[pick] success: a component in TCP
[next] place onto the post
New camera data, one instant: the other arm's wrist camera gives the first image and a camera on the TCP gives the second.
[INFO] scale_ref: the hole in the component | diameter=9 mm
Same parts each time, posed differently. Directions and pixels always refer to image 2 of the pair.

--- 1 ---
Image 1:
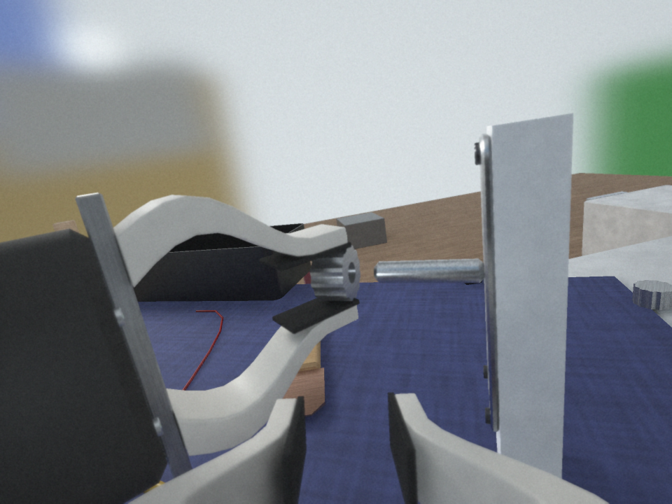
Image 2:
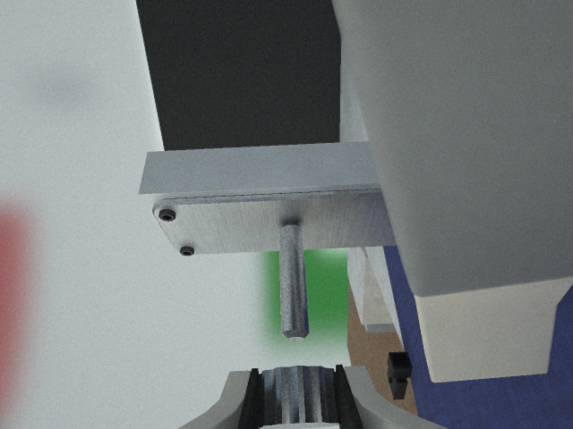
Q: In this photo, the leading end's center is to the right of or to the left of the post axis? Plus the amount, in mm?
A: 0 mm
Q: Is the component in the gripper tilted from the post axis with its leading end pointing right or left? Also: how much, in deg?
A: 0°
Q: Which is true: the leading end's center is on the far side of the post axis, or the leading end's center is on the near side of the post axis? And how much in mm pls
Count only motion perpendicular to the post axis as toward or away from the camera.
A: 0 mm
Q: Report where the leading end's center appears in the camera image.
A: (297, 373)
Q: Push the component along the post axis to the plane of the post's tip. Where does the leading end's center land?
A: (295, 339)
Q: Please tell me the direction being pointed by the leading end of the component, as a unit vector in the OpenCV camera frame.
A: [-0.03, -0.84, 0.54]
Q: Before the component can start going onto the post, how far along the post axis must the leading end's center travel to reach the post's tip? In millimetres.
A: 10 mm

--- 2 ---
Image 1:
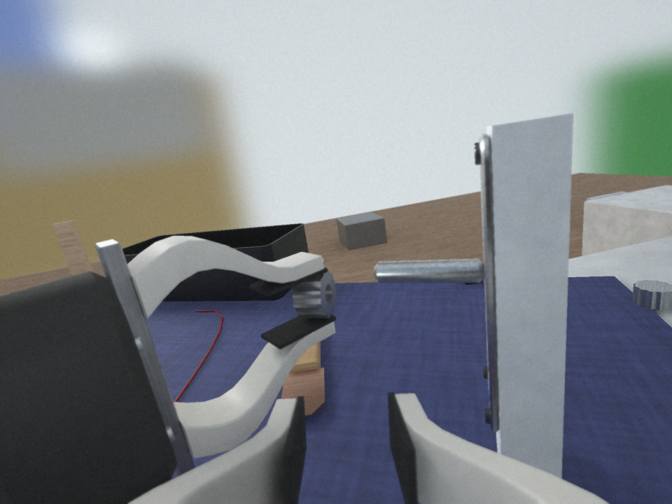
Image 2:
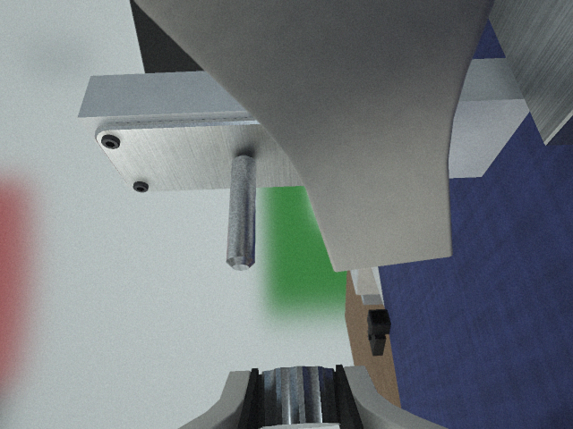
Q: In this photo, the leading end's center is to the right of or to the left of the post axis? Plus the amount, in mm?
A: Right, 17 mm
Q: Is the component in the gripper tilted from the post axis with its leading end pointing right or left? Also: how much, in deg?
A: Left, 1°
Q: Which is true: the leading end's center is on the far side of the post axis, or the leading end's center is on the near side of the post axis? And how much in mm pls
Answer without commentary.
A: Far side, 13 mm
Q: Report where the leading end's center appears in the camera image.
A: (297, 373)
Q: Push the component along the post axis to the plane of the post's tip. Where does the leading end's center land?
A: (293, 281)
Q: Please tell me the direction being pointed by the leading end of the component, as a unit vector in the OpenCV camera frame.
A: [-0.04, -0.84, 0.53]
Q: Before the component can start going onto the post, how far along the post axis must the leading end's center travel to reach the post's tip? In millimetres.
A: 28 mm

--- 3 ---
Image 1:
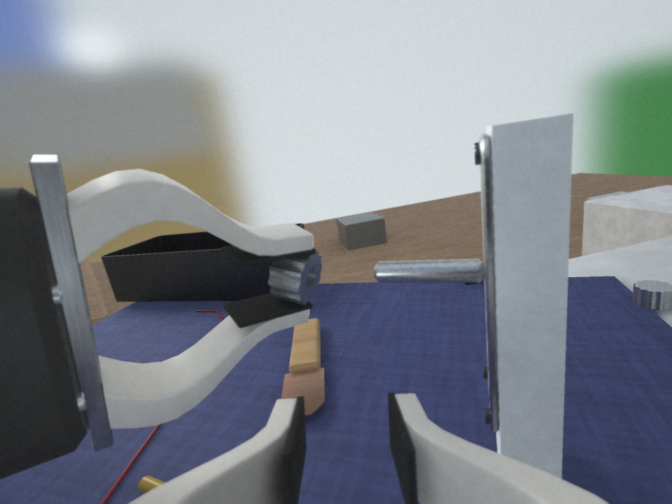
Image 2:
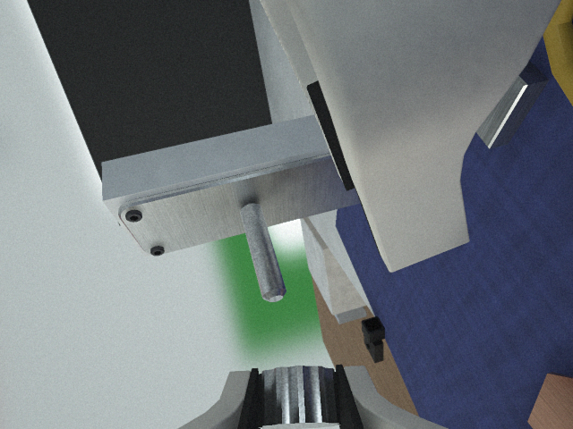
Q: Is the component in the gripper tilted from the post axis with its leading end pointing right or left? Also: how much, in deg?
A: Right, 14°
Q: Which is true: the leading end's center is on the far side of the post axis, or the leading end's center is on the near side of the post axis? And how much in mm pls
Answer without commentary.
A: Near side, 5 mm
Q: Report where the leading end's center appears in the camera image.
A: (297, 373)
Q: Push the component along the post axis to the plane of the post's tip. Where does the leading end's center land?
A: (274, 293)
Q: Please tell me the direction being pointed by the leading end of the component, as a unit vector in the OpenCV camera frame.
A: [-0.03, -0.84, 0.54]
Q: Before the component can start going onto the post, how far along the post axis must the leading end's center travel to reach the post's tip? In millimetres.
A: 26 mm

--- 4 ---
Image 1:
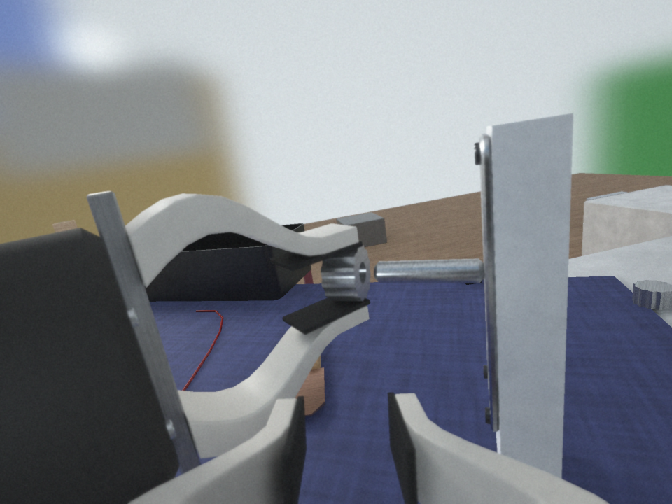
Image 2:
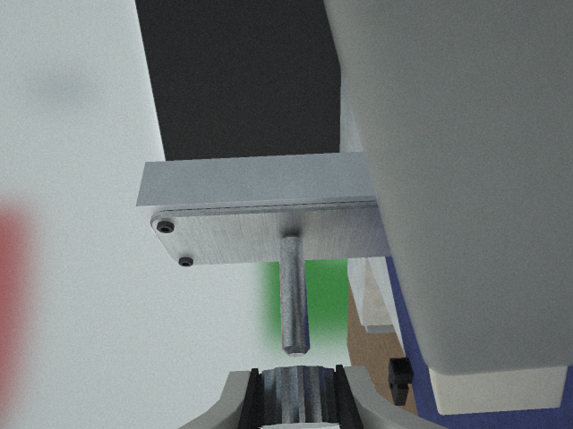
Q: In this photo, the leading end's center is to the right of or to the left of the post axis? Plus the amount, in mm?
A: 0 mm
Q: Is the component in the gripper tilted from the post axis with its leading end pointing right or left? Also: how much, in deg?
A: 0°
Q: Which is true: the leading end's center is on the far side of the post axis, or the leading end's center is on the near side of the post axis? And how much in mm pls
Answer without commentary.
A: 0 mm
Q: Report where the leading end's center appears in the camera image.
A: (297, 373)
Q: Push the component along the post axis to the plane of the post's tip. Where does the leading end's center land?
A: (296, 354)
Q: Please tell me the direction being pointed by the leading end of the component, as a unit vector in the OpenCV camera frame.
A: [-0.03, -0.84, 0.54]
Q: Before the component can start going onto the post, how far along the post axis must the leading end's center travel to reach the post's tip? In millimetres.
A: 5 mm
